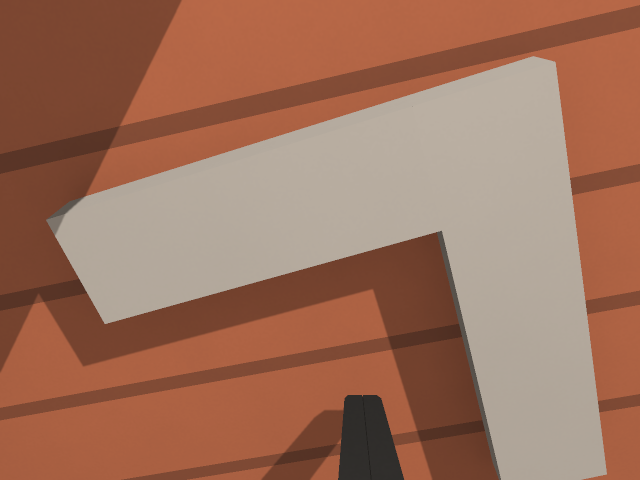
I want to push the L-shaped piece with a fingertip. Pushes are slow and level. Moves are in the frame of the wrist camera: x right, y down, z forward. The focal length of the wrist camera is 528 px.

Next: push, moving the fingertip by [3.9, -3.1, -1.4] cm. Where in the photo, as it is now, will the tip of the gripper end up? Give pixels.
[544, 281]

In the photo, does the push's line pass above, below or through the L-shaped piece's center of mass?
Below it

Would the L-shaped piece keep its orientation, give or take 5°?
No

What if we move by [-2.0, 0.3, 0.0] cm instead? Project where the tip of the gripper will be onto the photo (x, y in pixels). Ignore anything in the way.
[281, 413]
